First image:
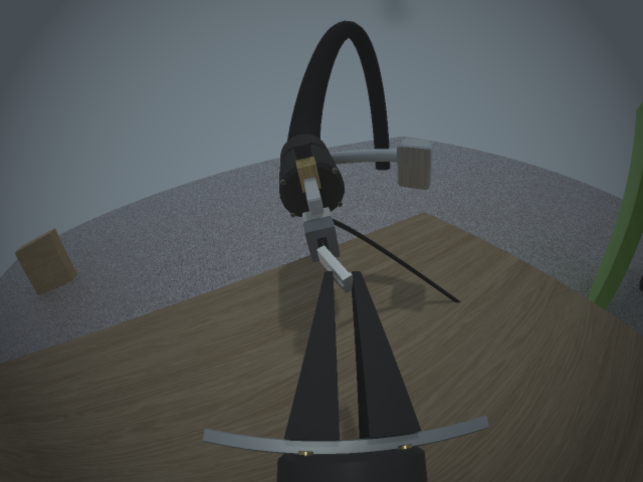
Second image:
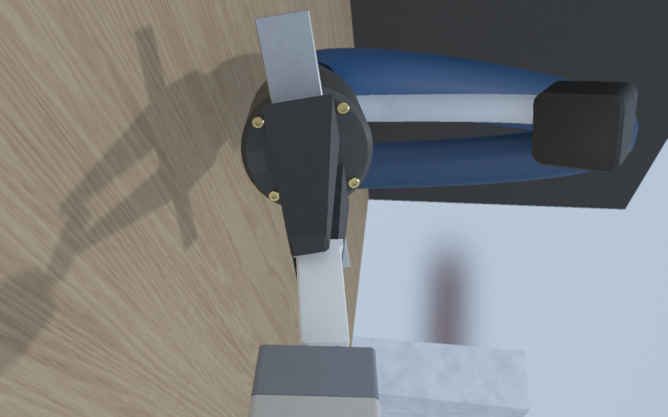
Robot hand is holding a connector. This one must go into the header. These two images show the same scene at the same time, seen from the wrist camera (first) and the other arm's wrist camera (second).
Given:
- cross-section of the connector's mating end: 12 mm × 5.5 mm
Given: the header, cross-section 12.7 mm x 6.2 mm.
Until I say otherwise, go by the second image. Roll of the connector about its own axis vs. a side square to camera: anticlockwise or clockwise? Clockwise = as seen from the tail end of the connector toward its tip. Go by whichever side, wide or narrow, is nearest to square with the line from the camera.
anticlockwise

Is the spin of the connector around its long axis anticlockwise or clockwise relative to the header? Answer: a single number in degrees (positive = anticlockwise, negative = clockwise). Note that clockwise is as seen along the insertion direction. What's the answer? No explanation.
2.2

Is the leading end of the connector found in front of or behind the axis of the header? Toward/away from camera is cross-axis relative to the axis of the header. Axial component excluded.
behind

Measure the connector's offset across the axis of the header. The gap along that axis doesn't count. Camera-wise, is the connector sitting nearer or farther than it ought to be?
farther

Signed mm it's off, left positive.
-1.7 mm

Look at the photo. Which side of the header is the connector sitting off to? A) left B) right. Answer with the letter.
B

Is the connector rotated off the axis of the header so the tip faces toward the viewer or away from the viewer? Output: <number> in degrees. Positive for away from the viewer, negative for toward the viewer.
22.0

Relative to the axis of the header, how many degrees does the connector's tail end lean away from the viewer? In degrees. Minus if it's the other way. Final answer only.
-22.0

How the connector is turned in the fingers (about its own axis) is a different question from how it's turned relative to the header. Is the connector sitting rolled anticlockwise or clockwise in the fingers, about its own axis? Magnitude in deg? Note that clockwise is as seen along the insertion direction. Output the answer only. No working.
12.0° anticlockwise

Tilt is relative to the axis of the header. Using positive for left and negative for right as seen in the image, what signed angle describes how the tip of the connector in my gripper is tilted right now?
-5.5°

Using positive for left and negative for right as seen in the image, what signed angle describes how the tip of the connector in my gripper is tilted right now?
-5.5°
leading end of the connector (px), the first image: (321, 253)
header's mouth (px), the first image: (323, 245)
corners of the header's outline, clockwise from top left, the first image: (316, 238), (326, 236), (329, 251), (320, 253)
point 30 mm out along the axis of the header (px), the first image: (330, 278)
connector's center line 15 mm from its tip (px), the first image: (335, 268)
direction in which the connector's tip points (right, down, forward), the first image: [-0.50, -0.55, 0.67]
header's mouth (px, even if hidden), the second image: (316, 374)
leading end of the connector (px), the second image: (324, 347)
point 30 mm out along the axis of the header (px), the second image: (320, 285)
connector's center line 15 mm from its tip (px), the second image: (320, 291)
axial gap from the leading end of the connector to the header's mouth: 9.6 mm
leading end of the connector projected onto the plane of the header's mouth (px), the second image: (323, 379)
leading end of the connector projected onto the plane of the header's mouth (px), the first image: (320, 244)
